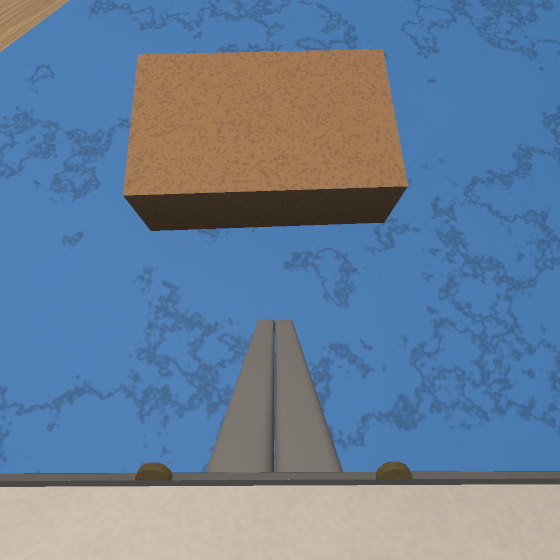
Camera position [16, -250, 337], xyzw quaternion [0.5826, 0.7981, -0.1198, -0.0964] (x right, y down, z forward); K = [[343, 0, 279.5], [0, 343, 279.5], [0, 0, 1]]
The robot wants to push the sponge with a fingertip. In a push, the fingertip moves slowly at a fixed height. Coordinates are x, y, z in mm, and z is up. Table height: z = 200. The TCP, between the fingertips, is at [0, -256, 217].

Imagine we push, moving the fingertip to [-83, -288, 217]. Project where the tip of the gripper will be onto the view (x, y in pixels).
[262, 129]

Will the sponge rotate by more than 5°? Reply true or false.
false

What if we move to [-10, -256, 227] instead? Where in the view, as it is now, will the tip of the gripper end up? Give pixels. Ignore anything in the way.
[284, 304]

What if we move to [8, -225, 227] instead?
[362, 388]
